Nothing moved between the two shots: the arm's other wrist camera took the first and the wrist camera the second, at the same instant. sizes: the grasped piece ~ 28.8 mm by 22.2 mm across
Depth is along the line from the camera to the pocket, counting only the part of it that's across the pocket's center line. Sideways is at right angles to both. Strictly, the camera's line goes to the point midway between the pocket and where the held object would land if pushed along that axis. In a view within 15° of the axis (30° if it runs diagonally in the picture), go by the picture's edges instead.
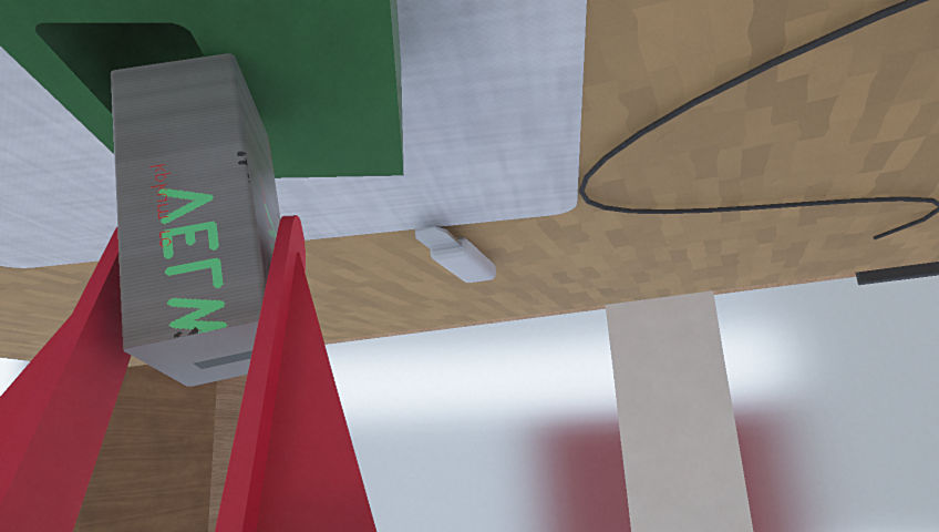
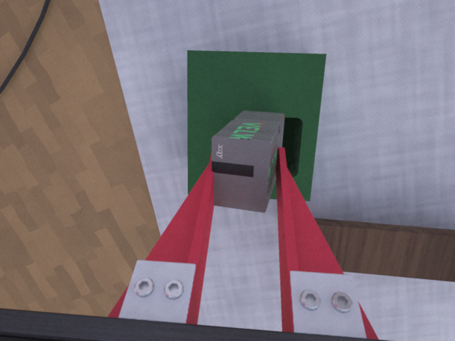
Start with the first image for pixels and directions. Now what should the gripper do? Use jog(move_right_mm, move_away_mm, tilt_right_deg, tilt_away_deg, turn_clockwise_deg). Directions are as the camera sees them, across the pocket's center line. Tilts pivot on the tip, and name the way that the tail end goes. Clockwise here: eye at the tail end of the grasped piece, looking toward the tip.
jog(-9.7, -1.5, -7, 9, 0)
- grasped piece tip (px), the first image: (198, 109)
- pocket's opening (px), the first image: (147, 77)
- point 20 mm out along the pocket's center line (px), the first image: (137, 169)
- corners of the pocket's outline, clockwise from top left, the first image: (26, 22), (185, 22), (239, 118), (117, 120)
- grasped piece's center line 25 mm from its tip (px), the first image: (209, 215)
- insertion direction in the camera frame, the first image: [-0.05, -0.96, 0.28]
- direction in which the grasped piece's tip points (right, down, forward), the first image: [-0.24, -0.90, 0.35]
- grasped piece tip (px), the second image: (261, 138)
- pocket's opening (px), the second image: (276, 147)
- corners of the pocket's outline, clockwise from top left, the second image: (253, 116), (303, 118), (297, 177), (250, 175)
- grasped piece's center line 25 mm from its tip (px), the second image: (253, 153)
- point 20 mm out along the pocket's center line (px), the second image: (279, 155)
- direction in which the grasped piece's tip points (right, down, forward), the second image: [0.26, -0.35, 0.90]
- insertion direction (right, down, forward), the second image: [0.07, -0.27, 0.96]
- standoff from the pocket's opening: 4 mm
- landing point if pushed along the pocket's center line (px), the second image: (261, 137)
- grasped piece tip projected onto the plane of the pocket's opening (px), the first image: (199, 91)

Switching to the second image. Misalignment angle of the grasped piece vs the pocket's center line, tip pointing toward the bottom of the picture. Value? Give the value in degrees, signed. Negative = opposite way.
-5.3

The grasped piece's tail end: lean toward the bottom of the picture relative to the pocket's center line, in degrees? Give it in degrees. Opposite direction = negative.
5.3
